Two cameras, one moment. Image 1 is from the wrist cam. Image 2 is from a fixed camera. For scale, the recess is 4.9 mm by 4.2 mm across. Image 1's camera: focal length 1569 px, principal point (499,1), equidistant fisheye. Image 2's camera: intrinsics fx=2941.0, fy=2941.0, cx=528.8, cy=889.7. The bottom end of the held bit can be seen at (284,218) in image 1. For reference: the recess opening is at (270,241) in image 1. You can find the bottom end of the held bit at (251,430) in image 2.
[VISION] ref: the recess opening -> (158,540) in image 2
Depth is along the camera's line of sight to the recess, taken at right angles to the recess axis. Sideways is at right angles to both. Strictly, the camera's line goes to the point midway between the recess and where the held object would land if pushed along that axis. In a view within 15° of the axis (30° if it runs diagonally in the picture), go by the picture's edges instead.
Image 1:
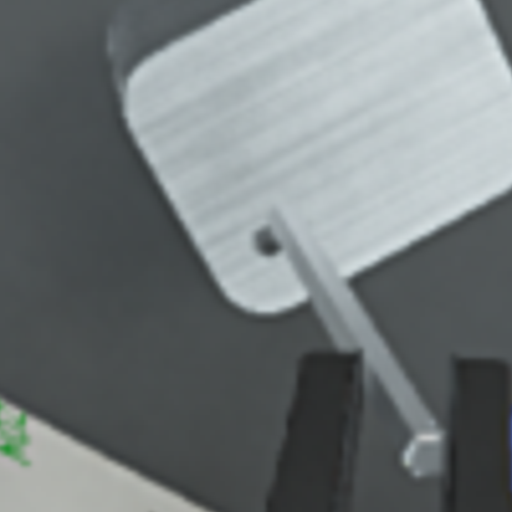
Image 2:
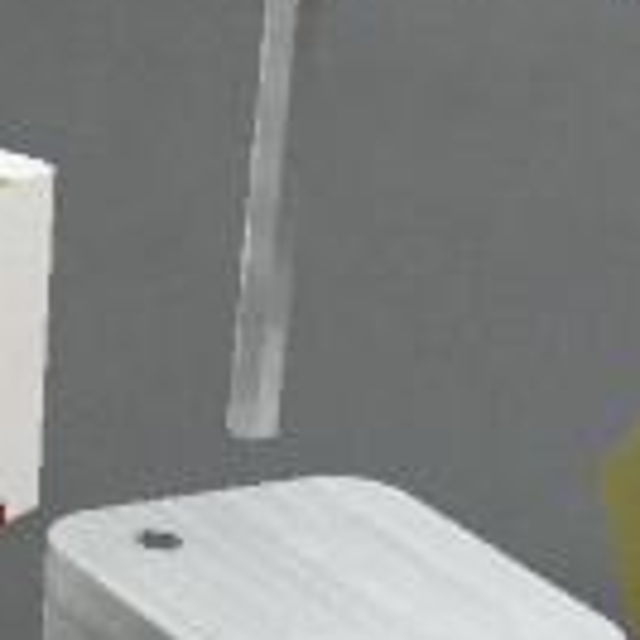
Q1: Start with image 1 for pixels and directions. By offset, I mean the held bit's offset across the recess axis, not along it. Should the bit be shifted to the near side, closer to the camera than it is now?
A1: No
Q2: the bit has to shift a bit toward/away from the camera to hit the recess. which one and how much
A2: away, 7 mm
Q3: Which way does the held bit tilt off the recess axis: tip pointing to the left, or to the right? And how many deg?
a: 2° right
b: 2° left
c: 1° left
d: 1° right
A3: b
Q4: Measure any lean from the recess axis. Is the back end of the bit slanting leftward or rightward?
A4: It slants rightward.
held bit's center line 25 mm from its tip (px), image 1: (338,309)
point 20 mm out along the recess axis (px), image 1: (302,310)
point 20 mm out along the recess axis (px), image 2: (174,323)
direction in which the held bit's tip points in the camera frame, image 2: [-0.14, 0.85, 0.51]
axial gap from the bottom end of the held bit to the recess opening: 11 mm
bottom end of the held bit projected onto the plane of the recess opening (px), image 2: (242,543)
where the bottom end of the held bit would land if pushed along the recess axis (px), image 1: (268,185)
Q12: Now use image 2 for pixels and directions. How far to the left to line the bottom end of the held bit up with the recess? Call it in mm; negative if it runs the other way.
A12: 7
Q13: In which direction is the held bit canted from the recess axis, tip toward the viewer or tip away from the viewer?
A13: away
